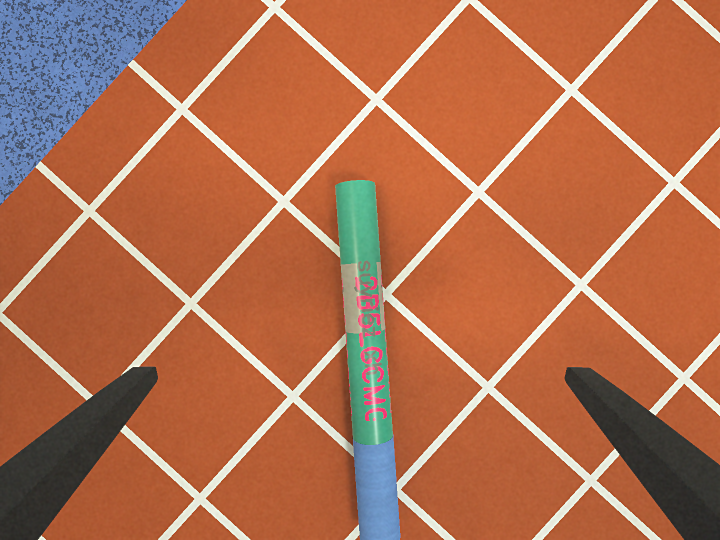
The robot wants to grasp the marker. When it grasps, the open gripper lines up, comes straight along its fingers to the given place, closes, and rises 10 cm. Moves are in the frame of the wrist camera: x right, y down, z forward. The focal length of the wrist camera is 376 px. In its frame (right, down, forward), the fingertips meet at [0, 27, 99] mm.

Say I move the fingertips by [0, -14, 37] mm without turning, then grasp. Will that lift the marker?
No.

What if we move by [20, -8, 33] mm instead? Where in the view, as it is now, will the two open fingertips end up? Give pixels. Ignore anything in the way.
[264, 324] and [570, 325]

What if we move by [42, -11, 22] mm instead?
[324, 319] and [659, 319]
